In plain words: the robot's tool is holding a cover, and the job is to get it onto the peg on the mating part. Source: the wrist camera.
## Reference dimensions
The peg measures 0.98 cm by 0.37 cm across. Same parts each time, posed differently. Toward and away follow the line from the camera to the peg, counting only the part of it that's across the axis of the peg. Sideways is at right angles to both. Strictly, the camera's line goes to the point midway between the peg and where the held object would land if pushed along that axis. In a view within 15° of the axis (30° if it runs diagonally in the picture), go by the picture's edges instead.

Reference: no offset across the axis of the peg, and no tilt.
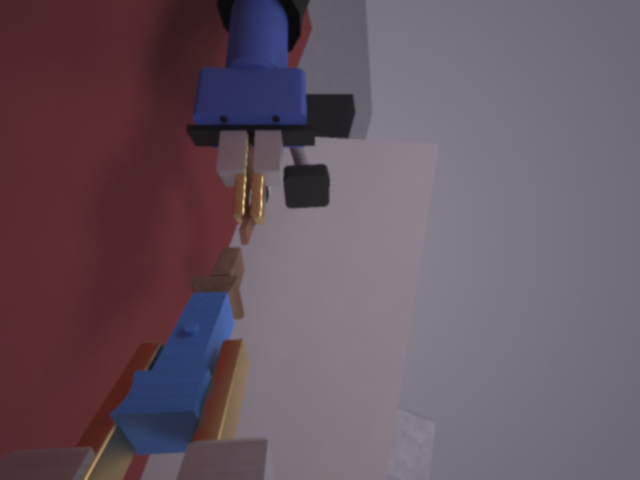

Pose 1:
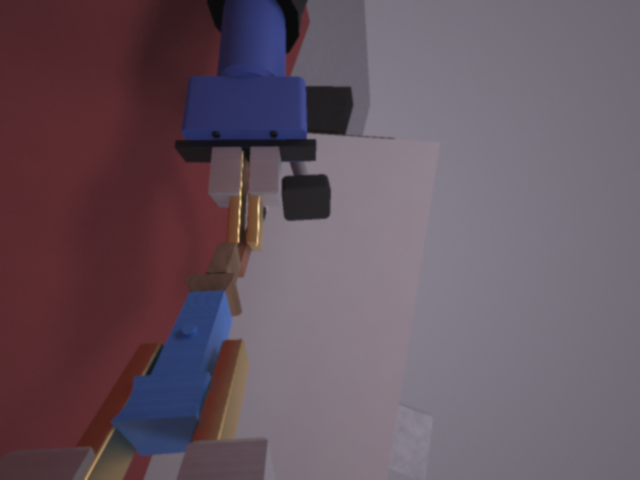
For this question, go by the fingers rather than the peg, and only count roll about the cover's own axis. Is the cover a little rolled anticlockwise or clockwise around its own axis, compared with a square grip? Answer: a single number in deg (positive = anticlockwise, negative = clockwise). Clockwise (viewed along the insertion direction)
0
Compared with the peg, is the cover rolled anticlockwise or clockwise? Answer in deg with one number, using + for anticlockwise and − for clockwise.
0
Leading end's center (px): [230, 254]
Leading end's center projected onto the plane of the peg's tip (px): [230, 252]
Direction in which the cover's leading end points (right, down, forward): [-0.07, -0.55, 0.83]

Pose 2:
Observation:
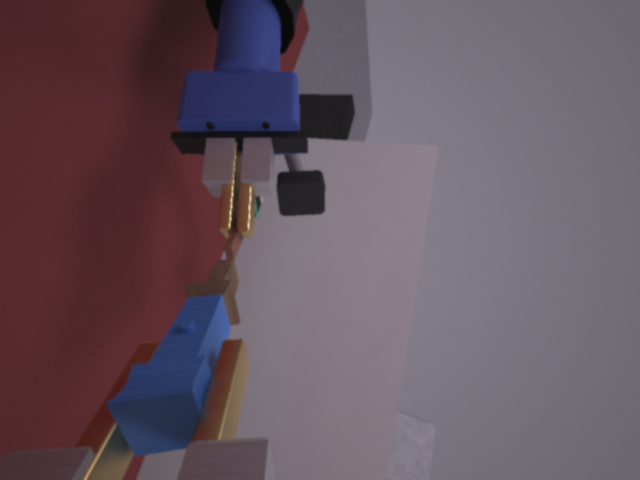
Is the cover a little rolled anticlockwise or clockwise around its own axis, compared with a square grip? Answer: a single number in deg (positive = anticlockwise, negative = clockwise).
+4
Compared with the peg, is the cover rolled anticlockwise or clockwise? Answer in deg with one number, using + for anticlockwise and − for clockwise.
+4
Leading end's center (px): [228, 271]
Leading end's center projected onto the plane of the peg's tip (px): [232, 261]
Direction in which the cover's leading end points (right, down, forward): [-0.10, -0.38, 0.92]

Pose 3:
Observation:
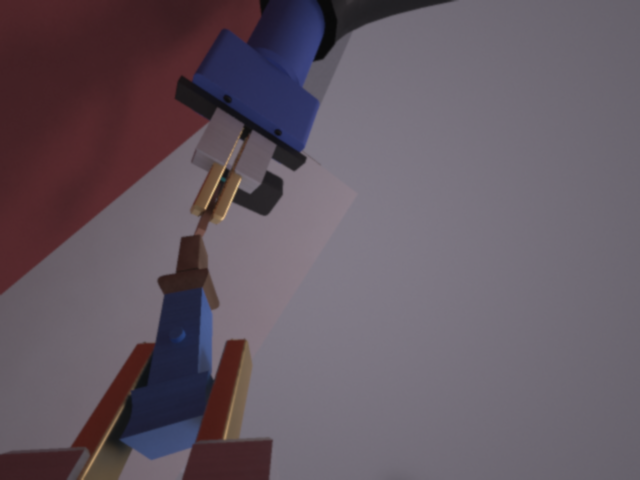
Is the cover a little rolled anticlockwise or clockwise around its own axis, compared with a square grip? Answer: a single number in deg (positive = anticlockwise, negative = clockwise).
-1
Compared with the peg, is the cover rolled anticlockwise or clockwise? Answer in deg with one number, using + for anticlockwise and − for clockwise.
+35
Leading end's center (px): [195, 247]
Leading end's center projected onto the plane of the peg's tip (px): [200, 231]
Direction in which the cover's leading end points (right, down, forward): [-0.28, -0.62, 0.73]

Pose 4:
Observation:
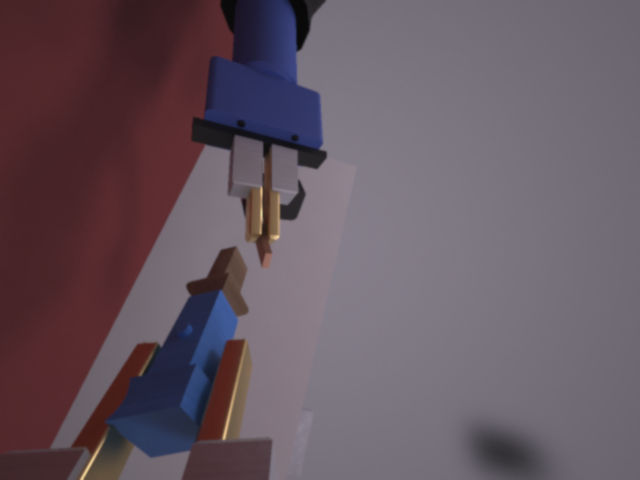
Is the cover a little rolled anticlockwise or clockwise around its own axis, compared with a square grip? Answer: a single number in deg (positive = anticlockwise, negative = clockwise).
+14
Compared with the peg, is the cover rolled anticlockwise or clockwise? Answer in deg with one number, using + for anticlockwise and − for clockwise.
+32
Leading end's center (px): [234, 259]
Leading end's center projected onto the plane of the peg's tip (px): [233, 255]
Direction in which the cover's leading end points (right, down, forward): [-0.05, -0.50, 0.87]

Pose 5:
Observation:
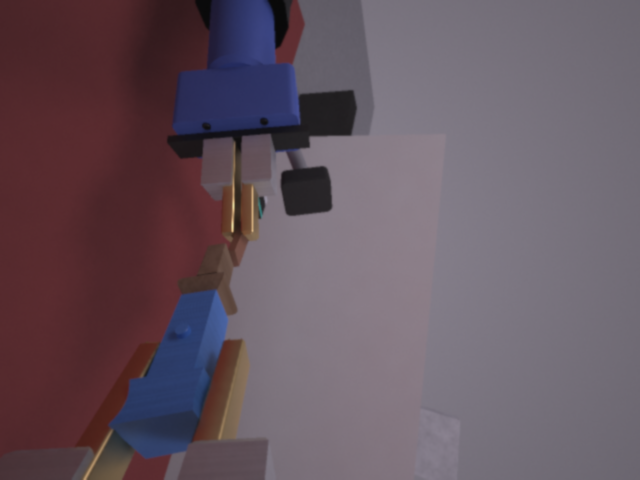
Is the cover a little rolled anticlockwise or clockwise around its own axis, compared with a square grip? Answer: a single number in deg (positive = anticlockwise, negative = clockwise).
+5
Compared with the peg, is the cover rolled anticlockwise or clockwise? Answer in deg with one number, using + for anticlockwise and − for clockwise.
+1
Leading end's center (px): [221, 256]
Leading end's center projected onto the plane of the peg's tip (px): [222, 254]
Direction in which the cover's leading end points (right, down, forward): [-0.13, -0.53, 0.84]

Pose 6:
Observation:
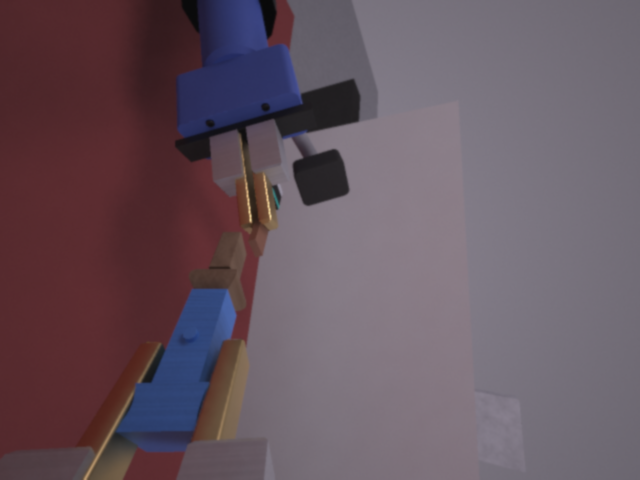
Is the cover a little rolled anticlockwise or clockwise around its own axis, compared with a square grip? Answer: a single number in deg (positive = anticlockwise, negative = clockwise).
0
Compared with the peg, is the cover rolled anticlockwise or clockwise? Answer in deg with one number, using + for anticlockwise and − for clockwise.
-14
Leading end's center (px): [235, 243]
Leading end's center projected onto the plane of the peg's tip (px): [235, 241]
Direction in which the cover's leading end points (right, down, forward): [-0.02, -0.66, 0.76]

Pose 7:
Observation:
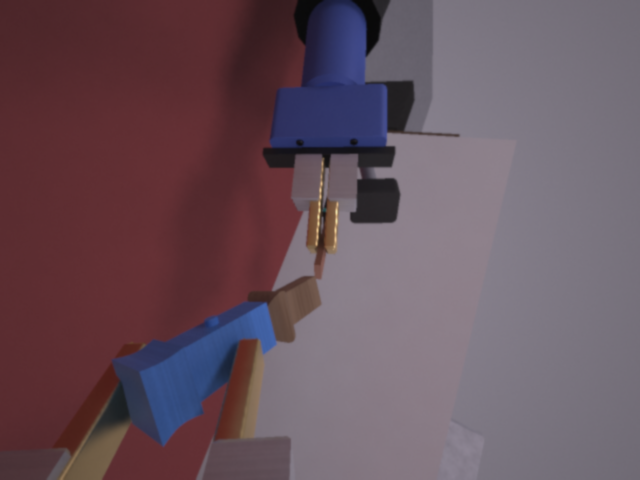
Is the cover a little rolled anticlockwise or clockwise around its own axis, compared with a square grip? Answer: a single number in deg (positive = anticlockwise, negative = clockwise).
+15
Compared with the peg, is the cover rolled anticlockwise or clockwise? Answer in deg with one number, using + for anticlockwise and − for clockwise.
+19
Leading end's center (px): [311, 290]
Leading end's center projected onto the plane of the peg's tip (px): [317, 266]
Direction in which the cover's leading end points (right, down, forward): [0.56, -0.22, 0.80]
